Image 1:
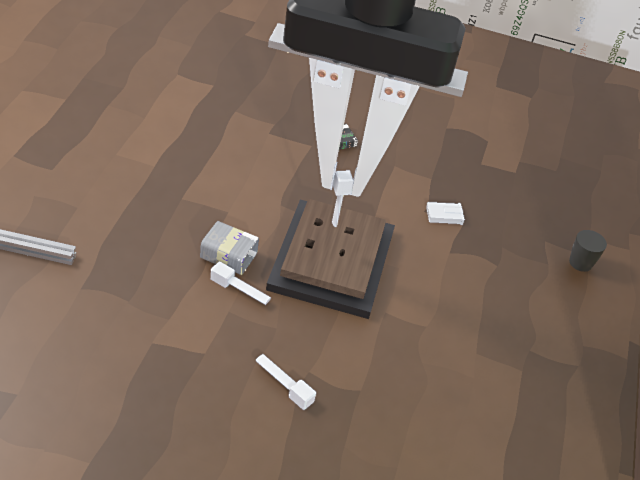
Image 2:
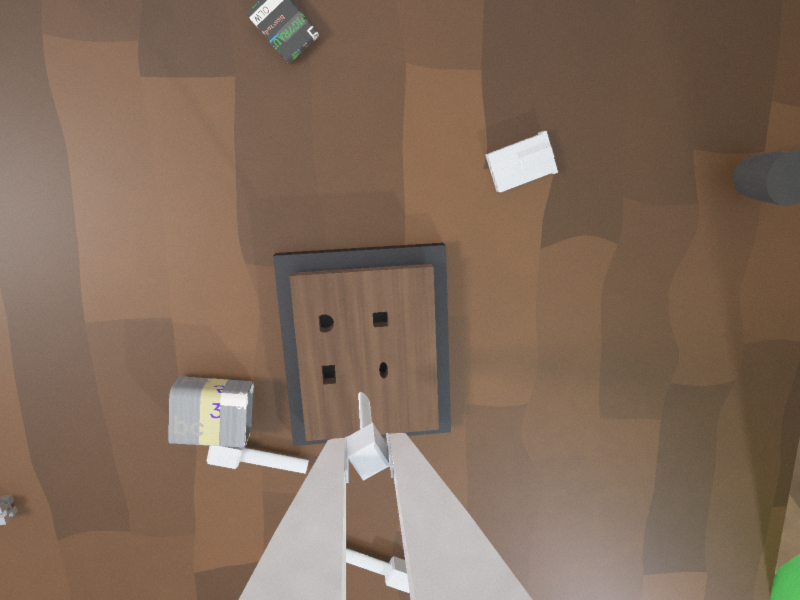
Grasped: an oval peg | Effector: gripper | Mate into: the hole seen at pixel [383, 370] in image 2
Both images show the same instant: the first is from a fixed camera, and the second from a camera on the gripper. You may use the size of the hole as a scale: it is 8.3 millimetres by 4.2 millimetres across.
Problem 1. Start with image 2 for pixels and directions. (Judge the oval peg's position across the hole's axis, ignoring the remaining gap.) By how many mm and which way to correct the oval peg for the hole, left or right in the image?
10.0 mm right
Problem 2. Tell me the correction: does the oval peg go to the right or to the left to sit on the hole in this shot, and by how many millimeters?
To the right, 10.0 millimeters
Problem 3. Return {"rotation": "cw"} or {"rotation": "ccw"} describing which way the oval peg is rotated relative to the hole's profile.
{"rotation": "ccw"}
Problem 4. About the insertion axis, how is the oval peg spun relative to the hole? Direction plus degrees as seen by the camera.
CCW 27°
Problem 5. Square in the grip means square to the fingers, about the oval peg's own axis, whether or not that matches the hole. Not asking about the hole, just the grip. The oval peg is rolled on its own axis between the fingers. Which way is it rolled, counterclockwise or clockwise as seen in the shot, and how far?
Counterclockwise, 27°
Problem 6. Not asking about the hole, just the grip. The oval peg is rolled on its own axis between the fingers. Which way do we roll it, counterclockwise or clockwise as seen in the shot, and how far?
Clockwise, 27°
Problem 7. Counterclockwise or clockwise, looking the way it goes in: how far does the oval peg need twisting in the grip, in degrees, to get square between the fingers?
clockwise, 27 degrees
